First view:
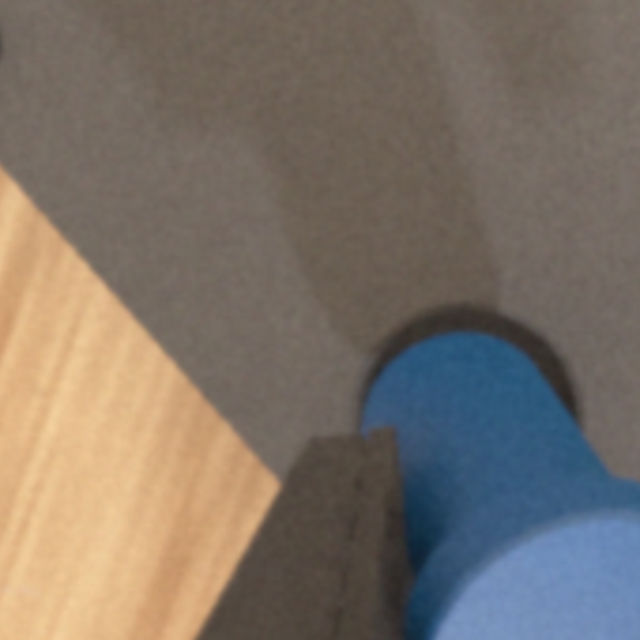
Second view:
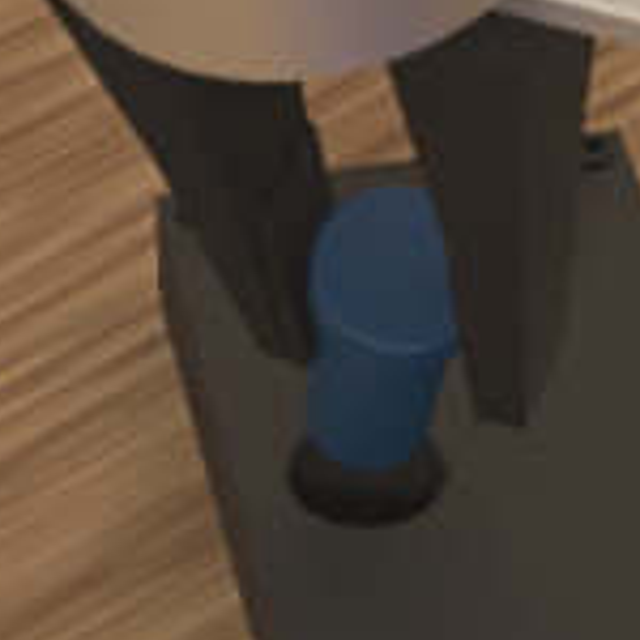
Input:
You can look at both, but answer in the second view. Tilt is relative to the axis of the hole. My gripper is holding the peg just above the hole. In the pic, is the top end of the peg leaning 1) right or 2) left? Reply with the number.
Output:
1
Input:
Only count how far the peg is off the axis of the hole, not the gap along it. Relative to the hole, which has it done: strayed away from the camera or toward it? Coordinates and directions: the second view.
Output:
away
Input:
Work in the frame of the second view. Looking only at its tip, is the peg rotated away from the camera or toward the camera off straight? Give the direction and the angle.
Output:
Away from the camera, 21.0°
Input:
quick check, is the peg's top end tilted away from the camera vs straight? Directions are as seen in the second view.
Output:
no
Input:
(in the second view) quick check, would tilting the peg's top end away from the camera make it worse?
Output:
no
